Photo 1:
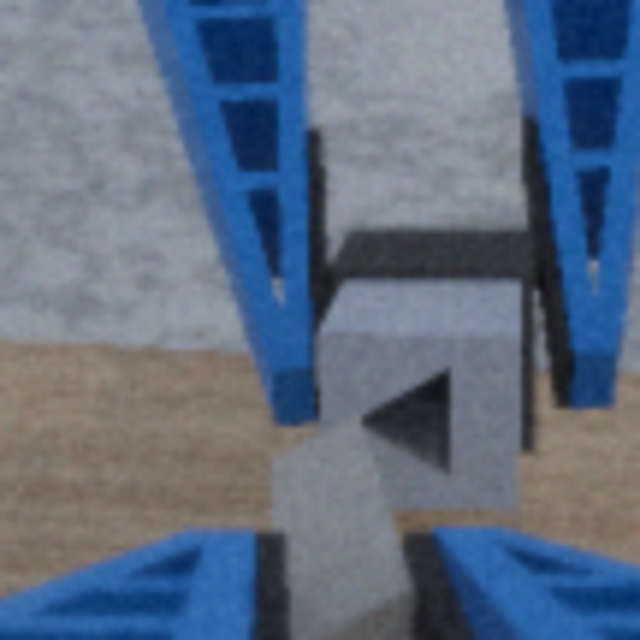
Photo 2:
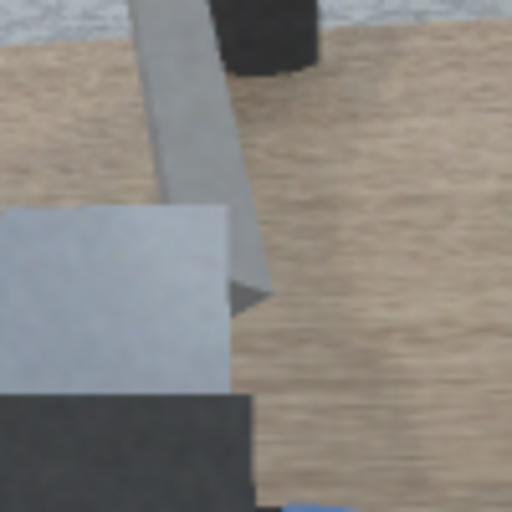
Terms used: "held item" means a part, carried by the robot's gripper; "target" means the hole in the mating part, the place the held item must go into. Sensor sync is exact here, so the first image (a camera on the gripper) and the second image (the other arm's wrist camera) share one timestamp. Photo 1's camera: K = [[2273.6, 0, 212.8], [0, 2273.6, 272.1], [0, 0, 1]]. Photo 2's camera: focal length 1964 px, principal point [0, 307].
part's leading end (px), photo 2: [212, 300]
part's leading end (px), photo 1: [329, 461]
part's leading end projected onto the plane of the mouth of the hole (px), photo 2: [212, 320]

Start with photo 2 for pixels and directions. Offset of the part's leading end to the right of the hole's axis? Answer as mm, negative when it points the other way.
8.1

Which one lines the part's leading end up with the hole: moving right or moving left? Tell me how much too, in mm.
left, 8.1 mm

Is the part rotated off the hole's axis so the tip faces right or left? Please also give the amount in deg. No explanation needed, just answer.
right, 7°
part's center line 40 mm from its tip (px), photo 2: [164, 46]
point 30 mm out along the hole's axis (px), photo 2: [129, 116]
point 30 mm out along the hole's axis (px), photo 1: [397, 510]
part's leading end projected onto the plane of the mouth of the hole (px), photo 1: [332, 453]
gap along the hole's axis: 2.9 mm

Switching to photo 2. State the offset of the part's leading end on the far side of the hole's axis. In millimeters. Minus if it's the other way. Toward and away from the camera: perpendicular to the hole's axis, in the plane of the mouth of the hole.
2.8

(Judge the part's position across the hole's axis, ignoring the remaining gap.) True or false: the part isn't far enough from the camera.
False

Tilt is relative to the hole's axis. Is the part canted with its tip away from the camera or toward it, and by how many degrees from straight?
Tip away from the camera, 6°
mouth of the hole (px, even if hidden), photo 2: [117, 290]
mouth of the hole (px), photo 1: [417, 422]
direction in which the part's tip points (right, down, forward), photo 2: [0.04, 0.65, -0.76]
